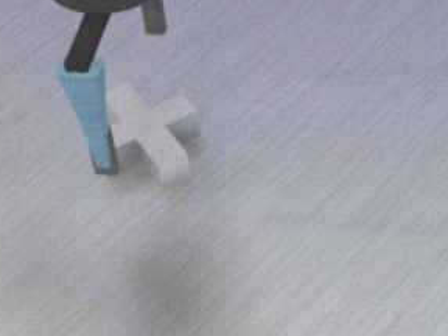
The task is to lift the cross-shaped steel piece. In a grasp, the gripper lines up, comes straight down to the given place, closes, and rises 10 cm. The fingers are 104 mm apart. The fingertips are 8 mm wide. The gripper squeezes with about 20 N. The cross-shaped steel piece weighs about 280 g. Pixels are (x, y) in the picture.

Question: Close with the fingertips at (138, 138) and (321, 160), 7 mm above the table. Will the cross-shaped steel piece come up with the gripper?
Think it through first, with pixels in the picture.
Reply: Way in: a finger hits the cross-shaped steel piece at (131, 128).
Answer: No
